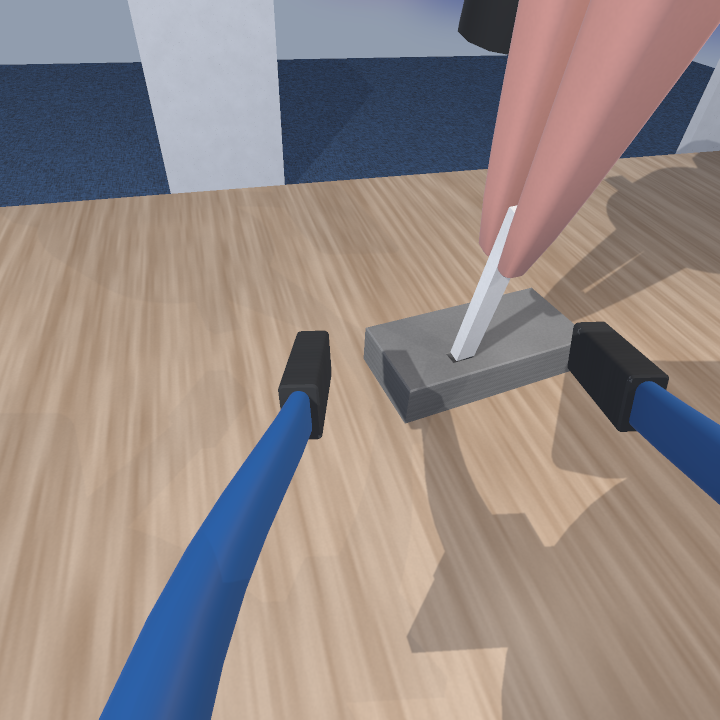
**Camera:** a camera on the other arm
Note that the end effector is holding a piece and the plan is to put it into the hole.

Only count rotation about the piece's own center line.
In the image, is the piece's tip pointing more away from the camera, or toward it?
Away
